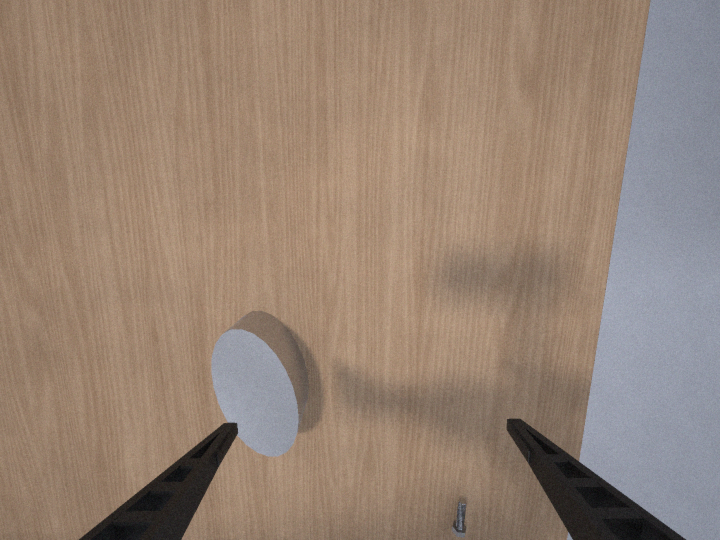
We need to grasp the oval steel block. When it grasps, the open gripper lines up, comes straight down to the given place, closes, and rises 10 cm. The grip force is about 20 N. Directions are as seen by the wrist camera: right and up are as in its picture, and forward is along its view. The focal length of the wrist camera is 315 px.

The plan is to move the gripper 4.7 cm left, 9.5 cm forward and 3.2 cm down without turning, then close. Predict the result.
It slips out of the fingers as they lift.
